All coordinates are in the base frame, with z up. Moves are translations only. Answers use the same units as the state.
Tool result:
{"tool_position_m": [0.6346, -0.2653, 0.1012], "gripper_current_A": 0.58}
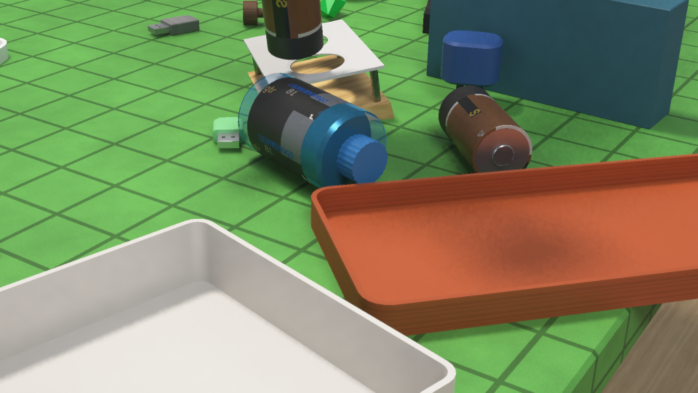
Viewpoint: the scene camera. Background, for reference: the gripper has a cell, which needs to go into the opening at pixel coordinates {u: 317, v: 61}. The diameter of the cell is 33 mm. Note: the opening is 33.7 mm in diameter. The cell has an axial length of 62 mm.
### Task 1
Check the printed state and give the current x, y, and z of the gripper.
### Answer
[0.6346, -0.2653, 0.1012]

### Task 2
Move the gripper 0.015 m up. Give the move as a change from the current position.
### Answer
[0.0000, 0.0000, 0.0150]
